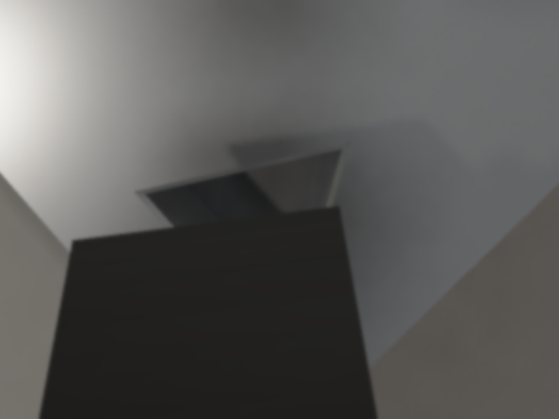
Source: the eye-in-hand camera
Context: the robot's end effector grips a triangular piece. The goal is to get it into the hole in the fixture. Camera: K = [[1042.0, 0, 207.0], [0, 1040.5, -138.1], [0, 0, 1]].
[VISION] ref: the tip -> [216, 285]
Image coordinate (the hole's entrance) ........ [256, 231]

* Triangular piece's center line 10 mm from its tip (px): [217, 353]
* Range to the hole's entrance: 17.1 cm
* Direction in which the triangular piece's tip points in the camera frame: [0.00, -0.33, 0.95]
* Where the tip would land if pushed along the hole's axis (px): [228, 207]
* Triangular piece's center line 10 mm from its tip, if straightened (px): [213, 312]
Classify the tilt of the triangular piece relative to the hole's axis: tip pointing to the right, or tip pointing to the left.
Left
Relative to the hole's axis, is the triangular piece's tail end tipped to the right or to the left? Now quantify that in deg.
Right, 2 degrees
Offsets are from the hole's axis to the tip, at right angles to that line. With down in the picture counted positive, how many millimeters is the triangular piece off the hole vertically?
-3.6 mm
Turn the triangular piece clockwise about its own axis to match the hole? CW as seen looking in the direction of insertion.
No
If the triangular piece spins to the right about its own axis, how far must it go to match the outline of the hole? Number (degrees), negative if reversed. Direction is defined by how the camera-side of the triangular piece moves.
-5
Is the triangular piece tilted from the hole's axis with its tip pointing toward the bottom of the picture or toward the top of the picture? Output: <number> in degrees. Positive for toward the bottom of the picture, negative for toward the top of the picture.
-26
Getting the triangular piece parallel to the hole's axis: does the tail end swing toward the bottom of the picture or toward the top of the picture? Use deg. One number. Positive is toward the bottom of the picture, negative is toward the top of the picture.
-26
